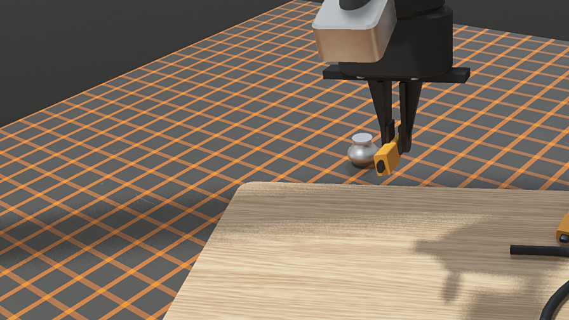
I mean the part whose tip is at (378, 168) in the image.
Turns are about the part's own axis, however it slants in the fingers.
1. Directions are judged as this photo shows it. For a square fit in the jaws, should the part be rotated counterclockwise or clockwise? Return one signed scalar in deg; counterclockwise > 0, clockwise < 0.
-10.8
